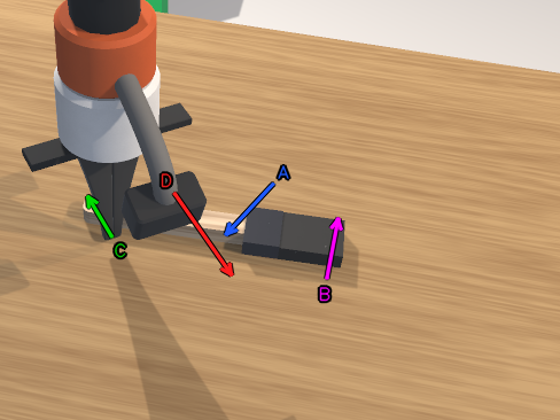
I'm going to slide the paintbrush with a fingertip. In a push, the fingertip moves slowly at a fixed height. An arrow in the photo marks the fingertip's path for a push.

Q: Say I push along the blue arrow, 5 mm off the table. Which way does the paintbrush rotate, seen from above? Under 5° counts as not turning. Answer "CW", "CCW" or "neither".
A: neither
